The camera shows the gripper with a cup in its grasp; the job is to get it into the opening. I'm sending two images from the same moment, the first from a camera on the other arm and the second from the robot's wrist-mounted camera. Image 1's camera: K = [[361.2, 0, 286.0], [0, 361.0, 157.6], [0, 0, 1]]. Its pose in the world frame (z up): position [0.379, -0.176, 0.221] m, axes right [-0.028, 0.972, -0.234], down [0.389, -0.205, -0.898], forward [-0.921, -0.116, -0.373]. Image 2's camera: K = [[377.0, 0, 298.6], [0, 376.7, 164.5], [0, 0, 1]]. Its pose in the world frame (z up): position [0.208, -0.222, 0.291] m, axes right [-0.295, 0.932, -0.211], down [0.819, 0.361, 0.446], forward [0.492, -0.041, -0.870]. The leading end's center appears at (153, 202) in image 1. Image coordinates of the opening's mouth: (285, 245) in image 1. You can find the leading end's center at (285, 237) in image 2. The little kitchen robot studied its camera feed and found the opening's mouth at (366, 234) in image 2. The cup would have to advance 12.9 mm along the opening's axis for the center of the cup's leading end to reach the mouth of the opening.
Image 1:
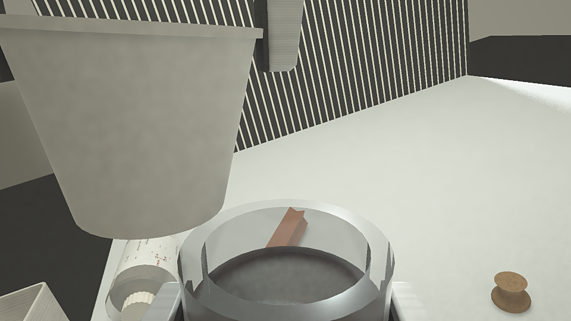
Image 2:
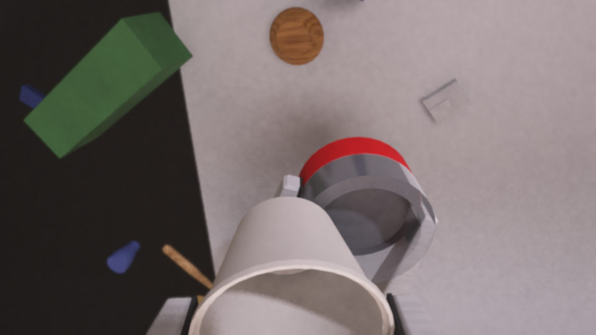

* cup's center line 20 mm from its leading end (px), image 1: (147, 126)
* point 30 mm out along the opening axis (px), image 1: (285, 137)
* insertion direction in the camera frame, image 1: [0.01, 0.94, 0.34]
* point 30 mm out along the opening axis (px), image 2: (382, 291)
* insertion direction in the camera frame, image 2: [-0.02, -0.47, 0.88]
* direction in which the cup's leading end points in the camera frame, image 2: [-0.08, -0.47, 0.88]
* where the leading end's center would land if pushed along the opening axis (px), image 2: (286, 216)
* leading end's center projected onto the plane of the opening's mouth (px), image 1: (159, 245)
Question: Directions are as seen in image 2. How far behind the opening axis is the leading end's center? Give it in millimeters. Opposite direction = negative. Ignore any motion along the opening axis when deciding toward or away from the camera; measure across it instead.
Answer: -14.1
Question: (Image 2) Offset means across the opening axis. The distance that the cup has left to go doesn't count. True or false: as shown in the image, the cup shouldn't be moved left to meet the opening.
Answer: True
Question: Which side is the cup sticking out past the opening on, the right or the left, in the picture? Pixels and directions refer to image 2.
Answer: left
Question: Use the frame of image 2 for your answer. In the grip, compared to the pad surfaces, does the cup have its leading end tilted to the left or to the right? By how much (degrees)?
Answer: 3 degrees left
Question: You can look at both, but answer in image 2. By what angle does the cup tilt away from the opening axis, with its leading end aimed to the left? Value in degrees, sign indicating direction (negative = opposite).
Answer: 3
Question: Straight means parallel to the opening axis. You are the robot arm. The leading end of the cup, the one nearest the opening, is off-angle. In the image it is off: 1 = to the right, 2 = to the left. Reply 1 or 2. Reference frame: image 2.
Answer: 2
